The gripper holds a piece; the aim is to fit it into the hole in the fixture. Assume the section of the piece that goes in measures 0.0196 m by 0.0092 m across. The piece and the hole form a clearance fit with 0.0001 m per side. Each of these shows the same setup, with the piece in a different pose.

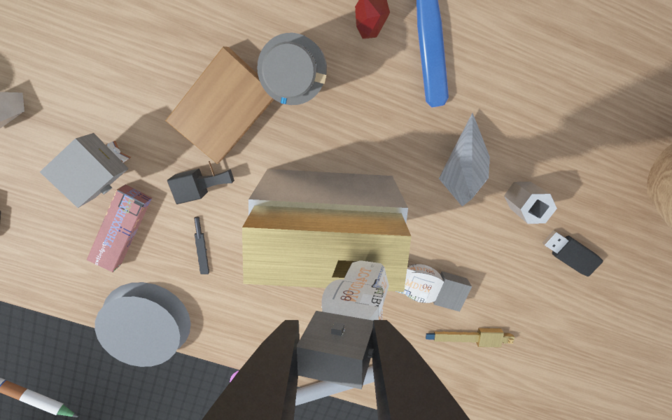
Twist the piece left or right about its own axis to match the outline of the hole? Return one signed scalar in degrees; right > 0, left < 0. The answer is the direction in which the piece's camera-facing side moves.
+3
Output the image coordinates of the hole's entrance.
(353, 269)
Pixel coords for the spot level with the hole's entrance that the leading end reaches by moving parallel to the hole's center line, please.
(369, 263)
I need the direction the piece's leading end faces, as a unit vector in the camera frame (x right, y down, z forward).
[0.28, -0.36, 0.89]
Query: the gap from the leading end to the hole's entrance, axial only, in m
0.0046

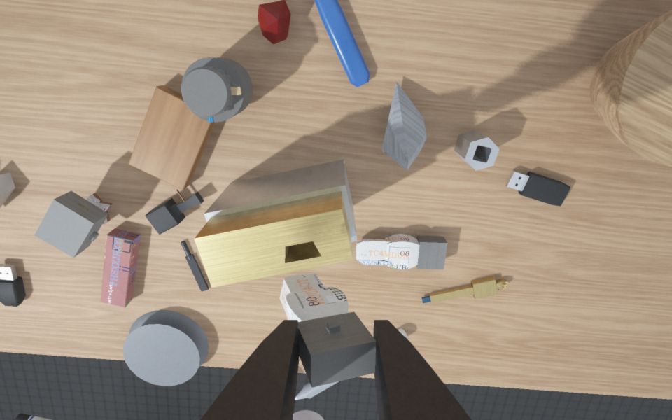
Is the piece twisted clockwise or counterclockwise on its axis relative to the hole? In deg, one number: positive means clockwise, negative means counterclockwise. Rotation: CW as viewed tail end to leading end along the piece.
+12
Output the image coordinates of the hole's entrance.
(301, 251)
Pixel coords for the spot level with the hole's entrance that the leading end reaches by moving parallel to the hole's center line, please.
(301, 255)
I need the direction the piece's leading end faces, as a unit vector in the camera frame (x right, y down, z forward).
[-0.31, -0.24, 0.92]
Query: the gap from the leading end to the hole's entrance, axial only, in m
0.0258

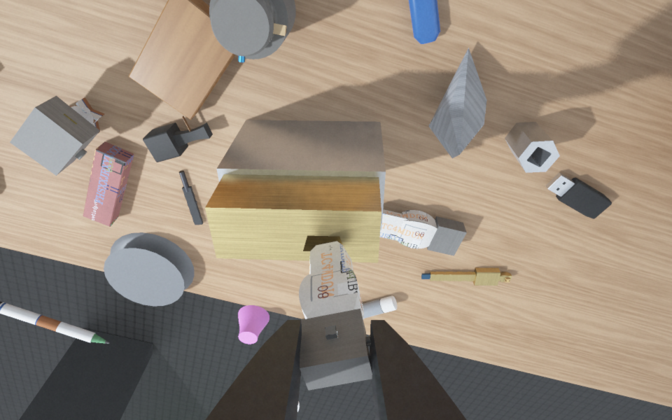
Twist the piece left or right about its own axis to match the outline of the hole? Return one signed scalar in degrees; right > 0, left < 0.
+11
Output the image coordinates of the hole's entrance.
(323, 243)
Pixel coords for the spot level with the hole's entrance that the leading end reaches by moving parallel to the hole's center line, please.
(328, 244)
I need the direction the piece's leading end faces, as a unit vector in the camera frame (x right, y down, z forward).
[-0.06, -0.53, 0.85]
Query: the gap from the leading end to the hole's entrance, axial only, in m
0.0030

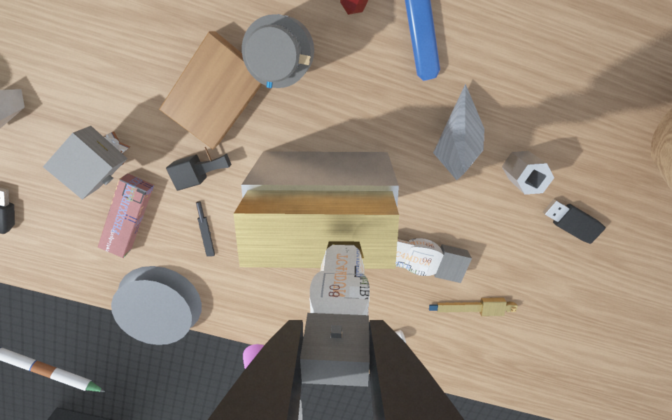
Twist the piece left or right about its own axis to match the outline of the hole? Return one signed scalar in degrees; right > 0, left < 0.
0
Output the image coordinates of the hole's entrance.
(344, 249)
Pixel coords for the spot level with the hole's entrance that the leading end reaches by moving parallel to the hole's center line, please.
(343, 239)
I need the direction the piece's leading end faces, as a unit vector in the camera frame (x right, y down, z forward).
[0.06, -0.51, 0.86]
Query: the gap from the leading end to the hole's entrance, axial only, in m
0.0106

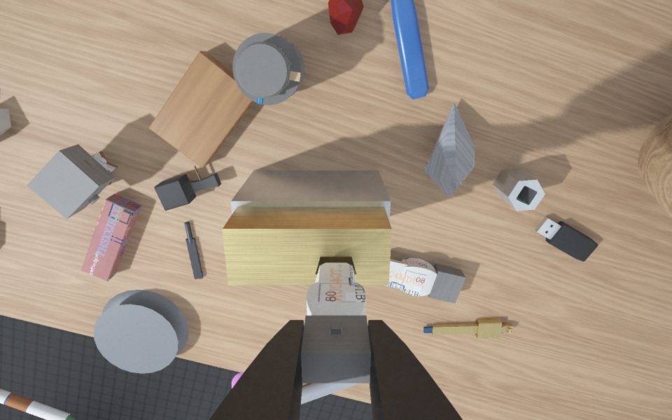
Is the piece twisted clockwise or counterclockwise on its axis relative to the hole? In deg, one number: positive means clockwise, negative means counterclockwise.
0
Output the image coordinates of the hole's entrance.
(335, 265)
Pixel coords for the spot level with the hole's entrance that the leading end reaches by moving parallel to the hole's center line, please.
(335, 265)
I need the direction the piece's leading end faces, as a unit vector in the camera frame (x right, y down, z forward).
[0.00, -0.35, 0.94]
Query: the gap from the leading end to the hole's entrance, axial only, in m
0.0031
